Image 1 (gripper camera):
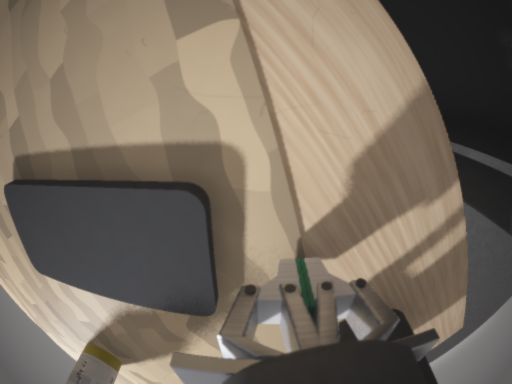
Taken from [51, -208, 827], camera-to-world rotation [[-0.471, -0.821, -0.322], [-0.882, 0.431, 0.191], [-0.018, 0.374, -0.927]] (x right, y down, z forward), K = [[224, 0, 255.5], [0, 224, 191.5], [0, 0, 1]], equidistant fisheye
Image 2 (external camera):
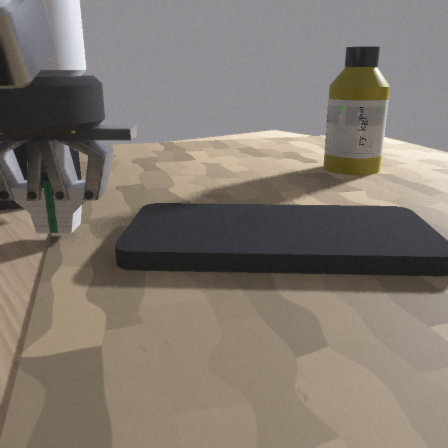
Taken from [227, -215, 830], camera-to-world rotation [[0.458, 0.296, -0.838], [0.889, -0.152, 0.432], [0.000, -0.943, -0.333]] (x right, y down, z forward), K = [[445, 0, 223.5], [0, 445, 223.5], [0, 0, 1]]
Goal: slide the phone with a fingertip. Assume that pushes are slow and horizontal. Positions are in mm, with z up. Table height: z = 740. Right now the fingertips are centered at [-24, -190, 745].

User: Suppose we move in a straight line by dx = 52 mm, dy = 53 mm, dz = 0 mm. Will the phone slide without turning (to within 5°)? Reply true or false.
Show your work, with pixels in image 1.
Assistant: The push goes from [298, 271] to [148, 231].
In image 1, it goes mostly left.
The center of mass is at [84, 244].
The push's line passes above the center of mass.
Pushing left, above the center of mass, turns it counterclockwise.
Answer: false

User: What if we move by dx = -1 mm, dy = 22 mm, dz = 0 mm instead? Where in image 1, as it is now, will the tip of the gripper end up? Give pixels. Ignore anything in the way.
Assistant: [259, 288]

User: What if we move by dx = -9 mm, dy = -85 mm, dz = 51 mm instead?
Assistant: [509, 266]
